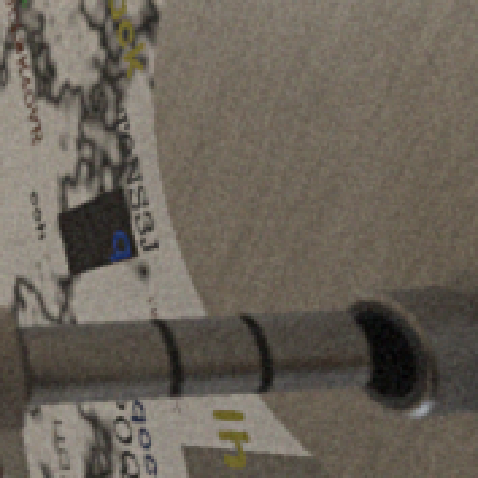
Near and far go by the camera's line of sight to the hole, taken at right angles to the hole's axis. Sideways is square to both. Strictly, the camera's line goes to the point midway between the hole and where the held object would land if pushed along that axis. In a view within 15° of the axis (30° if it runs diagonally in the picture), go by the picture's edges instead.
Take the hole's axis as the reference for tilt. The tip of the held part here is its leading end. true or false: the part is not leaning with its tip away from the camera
true

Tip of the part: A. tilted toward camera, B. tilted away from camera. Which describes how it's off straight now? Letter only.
A

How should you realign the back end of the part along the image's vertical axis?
Tilt it down

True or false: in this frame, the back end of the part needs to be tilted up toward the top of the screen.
False

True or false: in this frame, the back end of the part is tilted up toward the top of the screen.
True

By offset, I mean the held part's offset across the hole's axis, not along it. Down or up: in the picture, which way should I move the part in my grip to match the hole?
down

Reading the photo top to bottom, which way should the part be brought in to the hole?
Toward the bottom

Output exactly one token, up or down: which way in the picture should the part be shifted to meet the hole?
down
